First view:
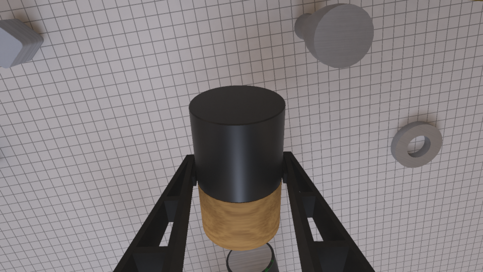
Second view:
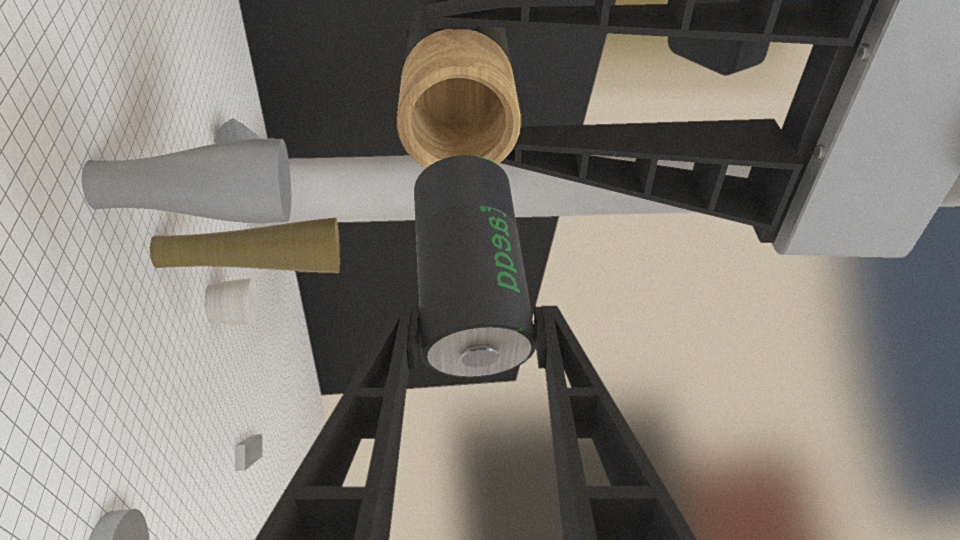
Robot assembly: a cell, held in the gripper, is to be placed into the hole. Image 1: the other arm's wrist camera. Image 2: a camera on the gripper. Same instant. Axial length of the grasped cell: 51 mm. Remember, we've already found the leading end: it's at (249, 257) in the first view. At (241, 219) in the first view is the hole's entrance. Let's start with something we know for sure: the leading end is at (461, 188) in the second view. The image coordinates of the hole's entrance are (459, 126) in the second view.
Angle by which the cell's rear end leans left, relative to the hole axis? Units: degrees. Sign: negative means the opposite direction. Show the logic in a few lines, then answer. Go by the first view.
Leading end at (249, 257)
10 mm back along its center line: (253, 270)
If it were straight, that would be at (249, 269)
The difference has a component of 3.9 px right
At about 1.85 px/mm, that's 3.9 / 1.85 = 2.1 mm
Its rear end leans asin(2.1 / 10) = 12° that way, so its leading end points left
Final answer: -12
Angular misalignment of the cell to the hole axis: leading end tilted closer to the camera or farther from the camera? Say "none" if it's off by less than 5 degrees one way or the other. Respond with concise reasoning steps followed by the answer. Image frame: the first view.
Leading end at (249, 257)
10 mm back along its center line: (253, 270)
If it were straight, that would be at (249, 269)
The difference has a component of 0.9 px closer to the camera
At about 1.62 px/mm, that's 0.9 / 1.62 = 0.6 mm
Its rear end leans asin(0.6 / 10) = 3° that way, so its leading end points farther from the camera
Final answer: none
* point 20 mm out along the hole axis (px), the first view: (242, 248)
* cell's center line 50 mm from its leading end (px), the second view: (479, 353)
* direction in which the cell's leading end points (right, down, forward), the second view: [-0.10, -0.82, 0.57]
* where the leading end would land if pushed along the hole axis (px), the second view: (460, 137)
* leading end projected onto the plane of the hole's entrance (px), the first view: (249, 219)
